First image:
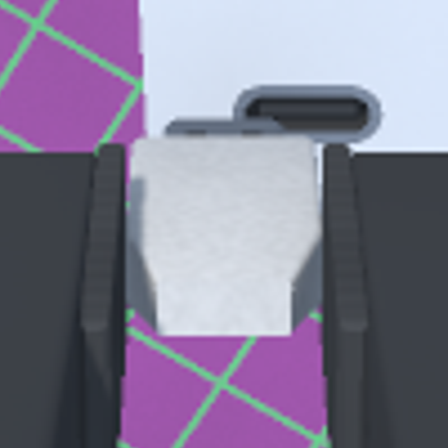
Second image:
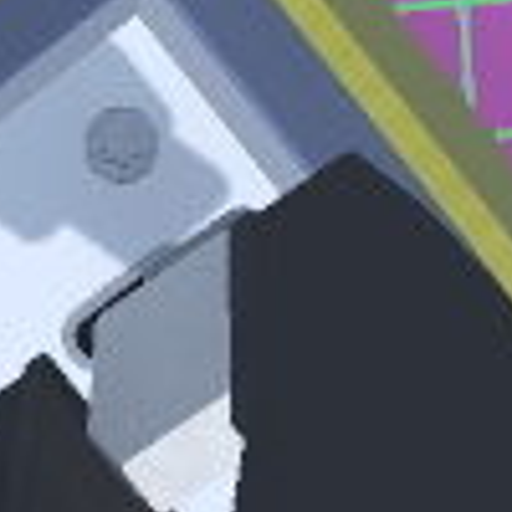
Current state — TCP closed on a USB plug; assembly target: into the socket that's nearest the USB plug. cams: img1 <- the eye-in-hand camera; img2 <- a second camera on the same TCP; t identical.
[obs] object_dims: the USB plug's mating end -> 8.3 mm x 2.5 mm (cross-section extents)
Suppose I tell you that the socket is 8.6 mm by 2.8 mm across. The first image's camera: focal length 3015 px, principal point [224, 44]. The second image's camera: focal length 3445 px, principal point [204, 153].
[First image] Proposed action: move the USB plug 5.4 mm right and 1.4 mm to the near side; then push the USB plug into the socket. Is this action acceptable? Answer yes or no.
No. Tilt the USB plug's tail end 3.6° left and 7.5° to the far side, pivoting on its tip. Turn it 2.0° counterclockwise, as seen from its tail end. Then make that move, and slide it straight in.
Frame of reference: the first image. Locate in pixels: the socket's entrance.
[307, 114]
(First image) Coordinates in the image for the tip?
[224, 135]
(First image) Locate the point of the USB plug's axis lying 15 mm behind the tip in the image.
[224, 218]
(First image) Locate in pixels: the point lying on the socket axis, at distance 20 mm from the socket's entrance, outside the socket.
[289, 260]
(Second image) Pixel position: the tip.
[203, 251]
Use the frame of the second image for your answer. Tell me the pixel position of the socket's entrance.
[136, 307]
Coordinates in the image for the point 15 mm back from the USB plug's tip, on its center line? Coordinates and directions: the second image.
[202, 346]
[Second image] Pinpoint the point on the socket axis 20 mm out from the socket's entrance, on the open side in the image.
[126, 390]
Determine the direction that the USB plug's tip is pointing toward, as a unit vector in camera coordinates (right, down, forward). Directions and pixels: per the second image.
[0.00, -0.32, 0.95]
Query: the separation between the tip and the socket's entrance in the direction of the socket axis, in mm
2.0
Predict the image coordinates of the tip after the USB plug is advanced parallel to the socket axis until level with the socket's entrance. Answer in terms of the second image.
[203, 244]
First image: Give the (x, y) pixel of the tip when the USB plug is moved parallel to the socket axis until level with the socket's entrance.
[226, 121]
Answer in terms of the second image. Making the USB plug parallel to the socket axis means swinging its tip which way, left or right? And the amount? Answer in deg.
0.5° right
